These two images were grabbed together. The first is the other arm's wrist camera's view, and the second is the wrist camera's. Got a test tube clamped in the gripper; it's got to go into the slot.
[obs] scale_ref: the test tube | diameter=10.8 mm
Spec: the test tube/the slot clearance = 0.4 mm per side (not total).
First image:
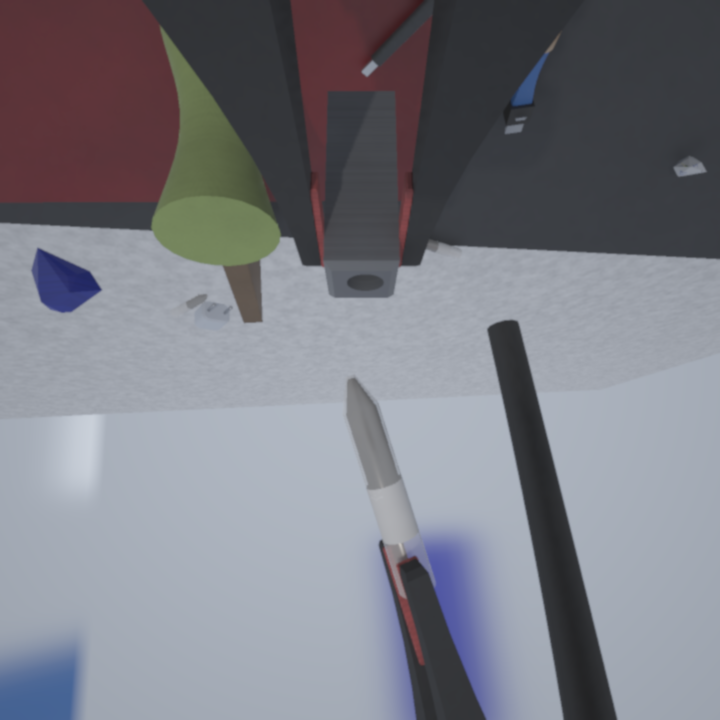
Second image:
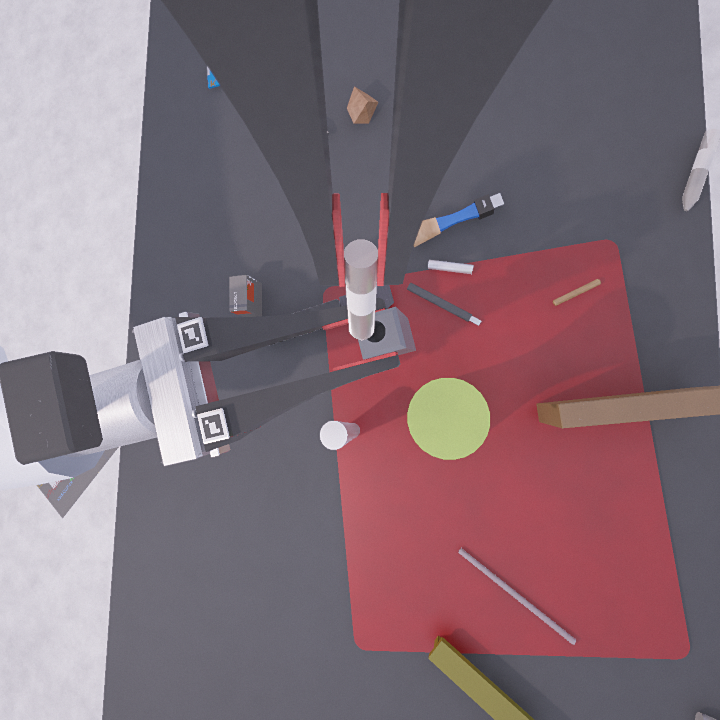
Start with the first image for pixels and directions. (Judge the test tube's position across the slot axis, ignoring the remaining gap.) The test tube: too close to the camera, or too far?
Too close

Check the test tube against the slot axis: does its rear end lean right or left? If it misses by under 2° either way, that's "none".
right

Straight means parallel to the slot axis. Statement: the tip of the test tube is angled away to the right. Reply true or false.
false

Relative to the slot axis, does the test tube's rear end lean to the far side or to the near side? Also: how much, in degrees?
far side, 16°

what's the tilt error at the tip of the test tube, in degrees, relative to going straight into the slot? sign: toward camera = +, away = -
+16°
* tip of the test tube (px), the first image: (350, 375)
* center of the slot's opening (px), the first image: (365, 282)
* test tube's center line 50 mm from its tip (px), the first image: (403, 541)
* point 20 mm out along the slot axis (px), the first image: (365, 344)
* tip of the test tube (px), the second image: (361, 337)
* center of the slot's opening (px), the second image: (374, 331)
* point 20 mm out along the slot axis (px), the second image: (367, 328)
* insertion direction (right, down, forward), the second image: [0.21, 0.00, 0.98]
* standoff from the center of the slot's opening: 30.0 mm
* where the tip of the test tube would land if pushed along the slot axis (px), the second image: (373, 340)
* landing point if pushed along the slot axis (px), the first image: (350, 280)

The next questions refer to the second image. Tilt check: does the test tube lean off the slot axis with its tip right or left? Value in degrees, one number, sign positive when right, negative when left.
-11

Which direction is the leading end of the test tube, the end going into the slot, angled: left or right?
left
